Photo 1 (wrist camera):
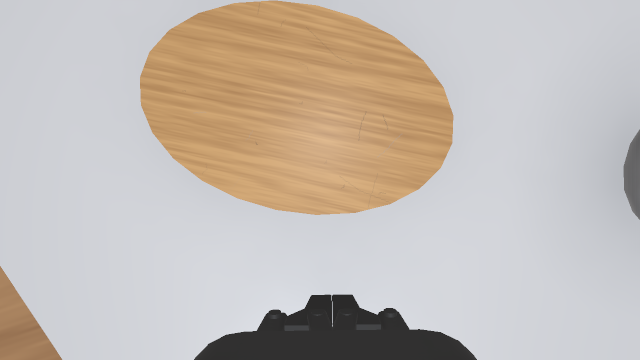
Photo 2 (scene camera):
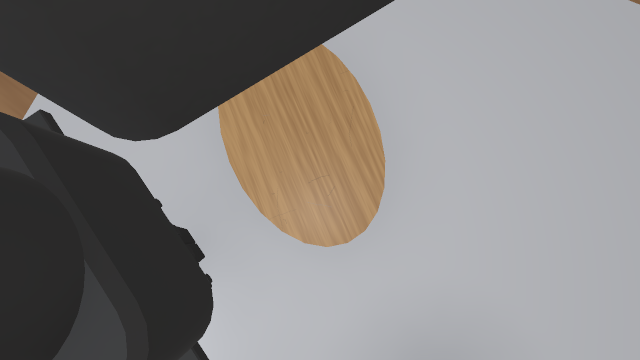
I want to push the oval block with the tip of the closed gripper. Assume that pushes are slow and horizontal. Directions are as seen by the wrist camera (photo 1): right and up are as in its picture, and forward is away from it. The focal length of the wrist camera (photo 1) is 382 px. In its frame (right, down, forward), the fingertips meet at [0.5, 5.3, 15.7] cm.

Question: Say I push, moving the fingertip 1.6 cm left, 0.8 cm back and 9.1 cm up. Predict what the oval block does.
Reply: It slides along with almost no turn.
